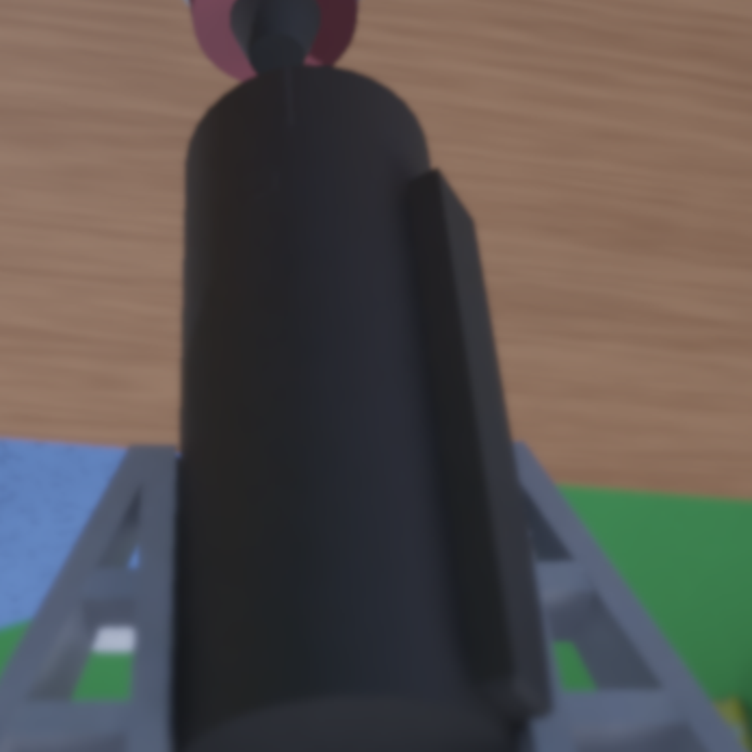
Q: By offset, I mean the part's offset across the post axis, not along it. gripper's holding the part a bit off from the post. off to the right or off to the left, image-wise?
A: to the right
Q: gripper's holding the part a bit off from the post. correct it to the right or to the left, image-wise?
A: to the left
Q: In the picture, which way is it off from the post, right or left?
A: right
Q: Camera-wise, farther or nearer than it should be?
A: Farther
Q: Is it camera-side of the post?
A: No.
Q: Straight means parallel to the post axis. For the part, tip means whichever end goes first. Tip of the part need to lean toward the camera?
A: Yes
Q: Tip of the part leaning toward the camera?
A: No
